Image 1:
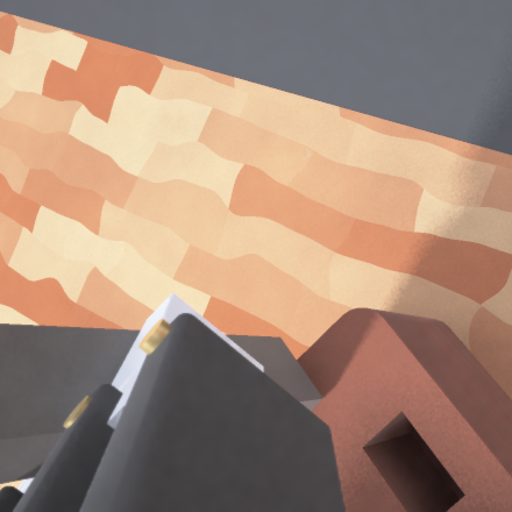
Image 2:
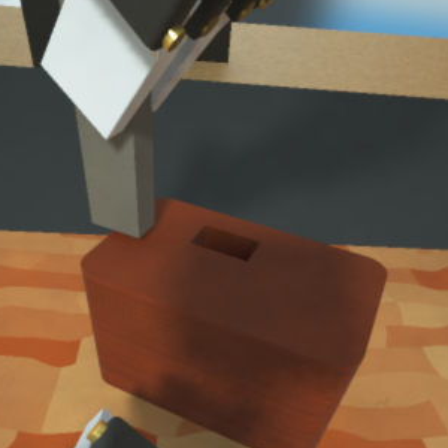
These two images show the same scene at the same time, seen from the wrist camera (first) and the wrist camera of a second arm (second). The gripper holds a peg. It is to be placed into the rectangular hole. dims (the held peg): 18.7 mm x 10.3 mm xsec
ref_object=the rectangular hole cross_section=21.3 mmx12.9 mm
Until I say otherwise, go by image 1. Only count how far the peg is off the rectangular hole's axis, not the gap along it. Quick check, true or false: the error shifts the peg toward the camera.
False
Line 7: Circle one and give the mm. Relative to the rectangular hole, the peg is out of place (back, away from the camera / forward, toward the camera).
Back, away from the camera, 25.5 mm
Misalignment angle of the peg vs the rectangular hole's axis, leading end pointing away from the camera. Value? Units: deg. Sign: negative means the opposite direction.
0
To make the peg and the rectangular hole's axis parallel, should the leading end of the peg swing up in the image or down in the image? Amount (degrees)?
0 deg
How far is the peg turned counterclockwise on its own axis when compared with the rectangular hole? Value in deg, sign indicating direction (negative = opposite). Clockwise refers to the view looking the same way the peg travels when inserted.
0
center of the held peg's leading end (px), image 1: (287, 381)
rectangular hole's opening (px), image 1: (411, 470)
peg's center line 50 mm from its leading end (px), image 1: (147, 390)
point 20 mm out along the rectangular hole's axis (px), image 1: (377, 486)
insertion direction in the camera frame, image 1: [0.44, 0.24, 0.86]
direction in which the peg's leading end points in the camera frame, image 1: [0.44, 0.24, 0.86]
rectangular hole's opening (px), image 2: (225, 242)
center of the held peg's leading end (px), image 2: (123, 223)
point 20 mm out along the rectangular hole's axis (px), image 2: (232, 187)
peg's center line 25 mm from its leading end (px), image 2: (117, 149)
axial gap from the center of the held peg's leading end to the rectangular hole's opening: 2.9 mm
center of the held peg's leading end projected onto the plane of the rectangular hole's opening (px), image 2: (124, 230)
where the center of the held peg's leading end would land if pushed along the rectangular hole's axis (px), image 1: (292, 380)
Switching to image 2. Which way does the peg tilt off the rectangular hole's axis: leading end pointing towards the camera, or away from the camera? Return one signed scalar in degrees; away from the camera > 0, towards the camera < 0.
0
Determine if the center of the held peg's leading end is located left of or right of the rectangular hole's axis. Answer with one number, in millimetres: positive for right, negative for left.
-35.1
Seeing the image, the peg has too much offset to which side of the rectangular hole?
The left
